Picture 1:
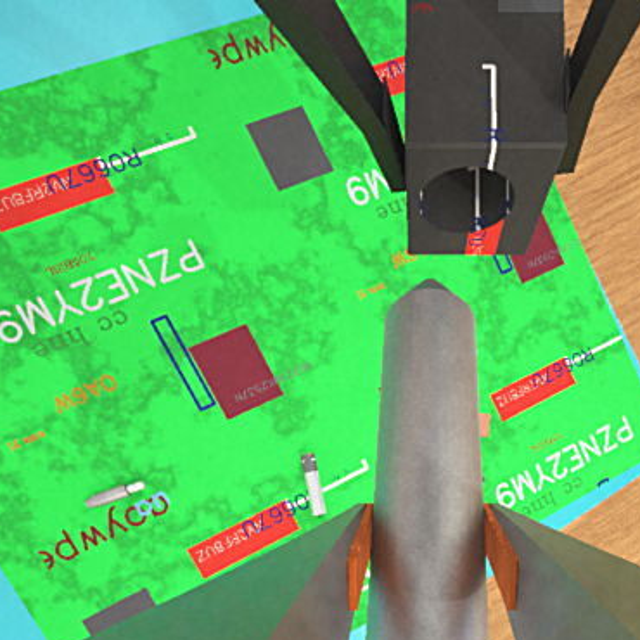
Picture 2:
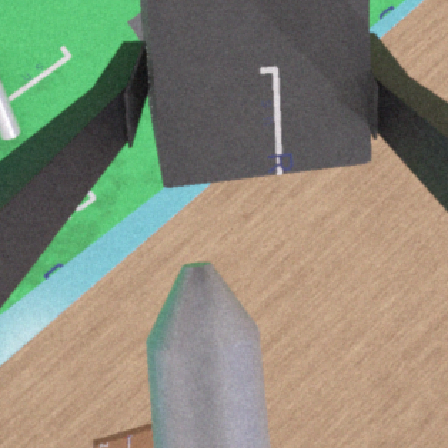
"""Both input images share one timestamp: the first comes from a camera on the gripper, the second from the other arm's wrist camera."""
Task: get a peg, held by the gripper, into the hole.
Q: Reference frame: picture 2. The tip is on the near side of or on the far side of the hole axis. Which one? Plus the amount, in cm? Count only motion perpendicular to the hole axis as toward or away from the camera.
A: Near side, 0.36 cm
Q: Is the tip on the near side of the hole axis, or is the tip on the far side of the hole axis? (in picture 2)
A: Near side
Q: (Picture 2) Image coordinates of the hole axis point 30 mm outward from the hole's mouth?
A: (243, 262)
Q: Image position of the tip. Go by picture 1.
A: (429, 288)
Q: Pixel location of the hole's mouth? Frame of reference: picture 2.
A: (236, 140)
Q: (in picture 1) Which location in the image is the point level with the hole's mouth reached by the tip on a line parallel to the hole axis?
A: (429, 197)
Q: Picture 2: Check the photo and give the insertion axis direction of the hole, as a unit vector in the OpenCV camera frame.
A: [-0.05, -0.97, -0.23]
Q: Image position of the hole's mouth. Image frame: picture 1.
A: (466, 203)
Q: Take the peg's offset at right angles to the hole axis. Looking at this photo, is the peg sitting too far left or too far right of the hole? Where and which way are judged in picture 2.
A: It's sitting too far left.
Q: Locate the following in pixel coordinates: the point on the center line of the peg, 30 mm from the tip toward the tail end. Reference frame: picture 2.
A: (208, 405)
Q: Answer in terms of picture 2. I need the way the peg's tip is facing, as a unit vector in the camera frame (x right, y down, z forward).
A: [-0.09, -0.99, 0.14]
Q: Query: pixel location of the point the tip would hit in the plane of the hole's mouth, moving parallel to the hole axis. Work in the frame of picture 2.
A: (188, 150)
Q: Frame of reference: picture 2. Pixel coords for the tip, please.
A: (196, 264)
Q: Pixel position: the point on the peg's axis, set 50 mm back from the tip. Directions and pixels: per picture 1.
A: (428, 432)
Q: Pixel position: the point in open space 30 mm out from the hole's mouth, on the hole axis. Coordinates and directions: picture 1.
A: (467, 300)
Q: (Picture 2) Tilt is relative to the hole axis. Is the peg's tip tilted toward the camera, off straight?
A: No.
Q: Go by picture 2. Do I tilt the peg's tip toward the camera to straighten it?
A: Yes.
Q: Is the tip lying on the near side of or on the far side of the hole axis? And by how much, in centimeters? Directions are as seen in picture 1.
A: Near side, 0.31 cm
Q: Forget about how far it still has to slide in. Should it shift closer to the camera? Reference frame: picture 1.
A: No
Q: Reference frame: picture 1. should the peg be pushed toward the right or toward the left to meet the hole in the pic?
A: toward the right
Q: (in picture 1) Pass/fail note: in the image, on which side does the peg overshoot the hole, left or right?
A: Left
